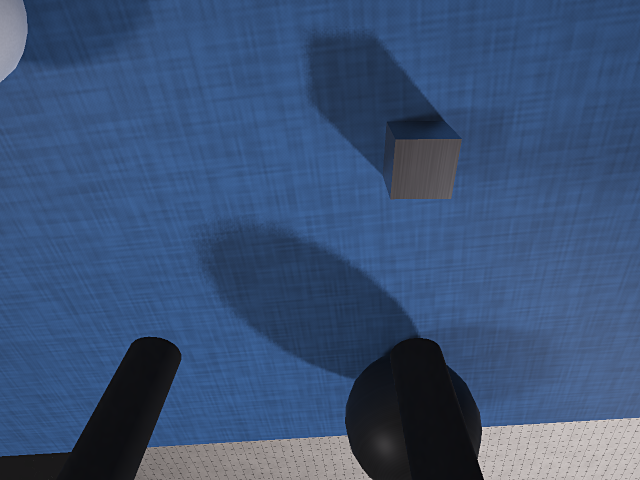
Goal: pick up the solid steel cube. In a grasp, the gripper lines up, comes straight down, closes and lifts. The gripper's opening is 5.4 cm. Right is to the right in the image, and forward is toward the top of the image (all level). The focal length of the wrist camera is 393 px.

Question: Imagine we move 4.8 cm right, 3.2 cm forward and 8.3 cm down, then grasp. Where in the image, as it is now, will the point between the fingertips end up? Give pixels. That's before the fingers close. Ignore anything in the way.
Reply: [420, 136]

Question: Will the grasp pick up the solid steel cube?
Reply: Yes

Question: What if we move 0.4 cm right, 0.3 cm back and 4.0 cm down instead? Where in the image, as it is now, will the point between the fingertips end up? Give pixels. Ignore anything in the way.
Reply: [305, 270]

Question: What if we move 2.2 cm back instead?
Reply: [288, 407]
